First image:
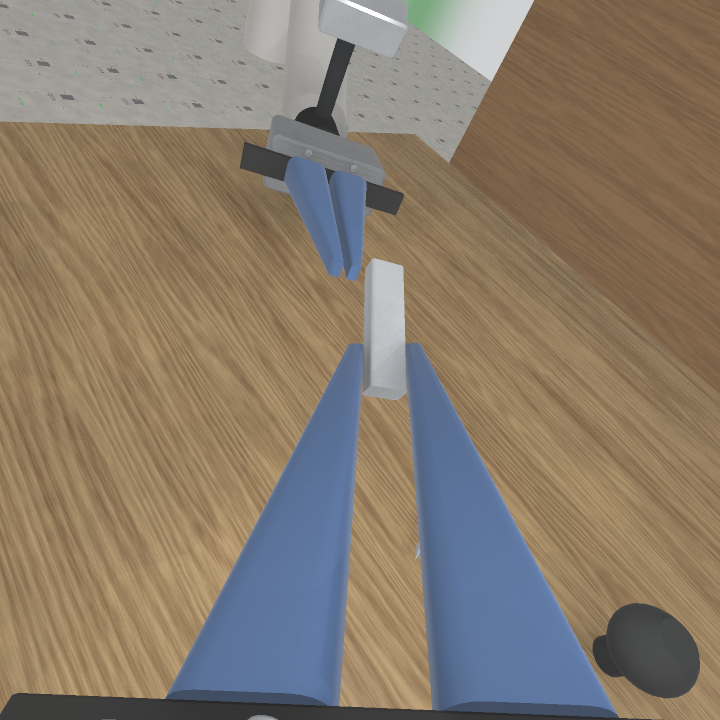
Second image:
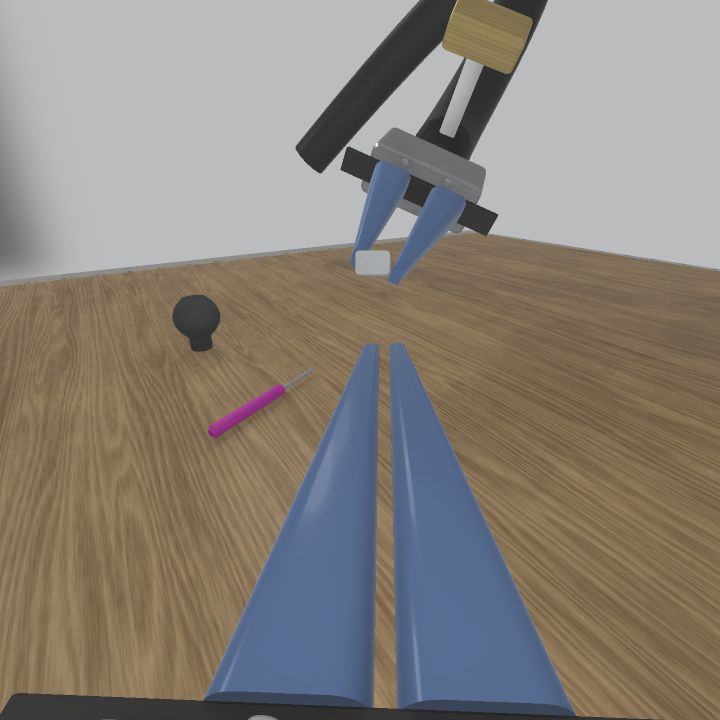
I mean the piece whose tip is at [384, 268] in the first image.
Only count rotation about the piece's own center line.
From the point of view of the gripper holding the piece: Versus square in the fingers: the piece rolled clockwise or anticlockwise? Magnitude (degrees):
24 degrees clockwise
